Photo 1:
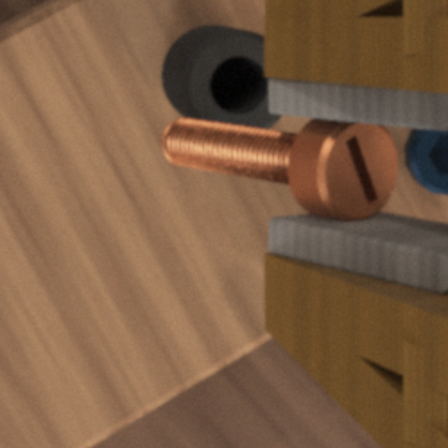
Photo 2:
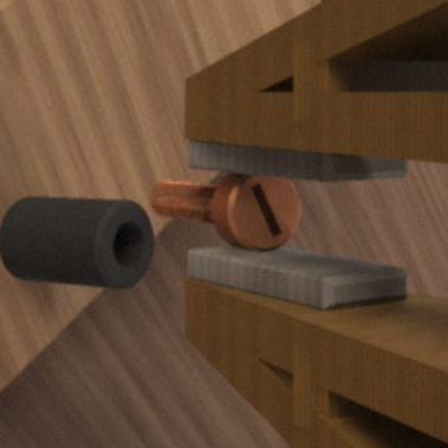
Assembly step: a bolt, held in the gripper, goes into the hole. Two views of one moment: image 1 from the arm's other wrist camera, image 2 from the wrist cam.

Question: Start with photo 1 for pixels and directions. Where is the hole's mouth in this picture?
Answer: x=238, y=85
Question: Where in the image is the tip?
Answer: x=181, y=141
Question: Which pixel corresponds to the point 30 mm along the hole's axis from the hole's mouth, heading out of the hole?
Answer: x=356, y=130
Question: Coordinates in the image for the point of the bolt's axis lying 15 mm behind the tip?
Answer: x=337, y=166
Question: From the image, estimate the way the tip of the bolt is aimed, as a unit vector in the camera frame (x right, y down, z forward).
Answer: [-0.67, -0.03, 0.74]
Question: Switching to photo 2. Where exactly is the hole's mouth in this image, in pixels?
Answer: x=128, y=244
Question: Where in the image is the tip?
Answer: x=166, y=198
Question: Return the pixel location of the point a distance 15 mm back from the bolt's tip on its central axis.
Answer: x=252, y=208
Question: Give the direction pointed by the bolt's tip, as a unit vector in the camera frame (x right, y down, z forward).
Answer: [-0.49, 0.03, 0.87]
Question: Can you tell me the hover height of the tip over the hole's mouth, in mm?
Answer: 1 mm
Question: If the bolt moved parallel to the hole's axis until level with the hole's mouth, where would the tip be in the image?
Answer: x=158, y=198
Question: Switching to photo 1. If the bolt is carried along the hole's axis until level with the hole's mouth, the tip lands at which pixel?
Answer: x=179, y=139
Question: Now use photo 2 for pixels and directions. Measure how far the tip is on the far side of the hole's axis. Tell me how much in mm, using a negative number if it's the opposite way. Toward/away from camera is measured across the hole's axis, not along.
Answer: 3
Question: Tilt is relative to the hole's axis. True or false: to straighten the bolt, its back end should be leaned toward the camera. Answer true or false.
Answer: false
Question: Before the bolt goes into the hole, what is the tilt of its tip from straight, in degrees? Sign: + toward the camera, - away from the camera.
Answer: -26°
